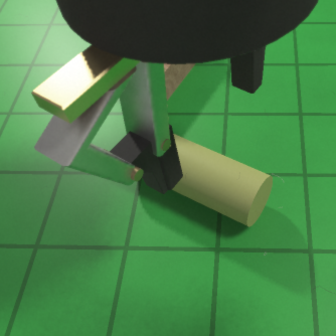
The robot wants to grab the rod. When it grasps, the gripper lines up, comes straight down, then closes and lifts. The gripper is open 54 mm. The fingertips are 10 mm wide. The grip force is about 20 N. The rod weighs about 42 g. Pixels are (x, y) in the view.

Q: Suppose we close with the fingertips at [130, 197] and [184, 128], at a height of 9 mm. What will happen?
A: It's held firmly, and lifts cleanly.
